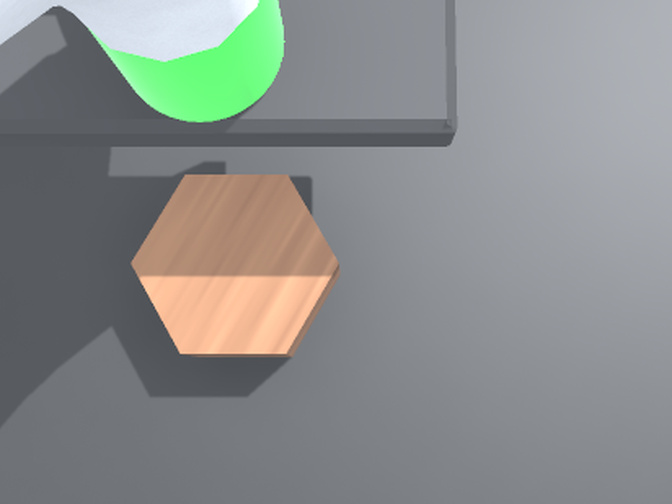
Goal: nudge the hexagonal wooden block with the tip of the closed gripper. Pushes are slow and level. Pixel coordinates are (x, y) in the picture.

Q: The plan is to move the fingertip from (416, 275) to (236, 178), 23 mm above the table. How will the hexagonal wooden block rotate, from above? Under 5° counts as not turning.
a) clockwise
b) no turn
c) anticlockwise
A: c
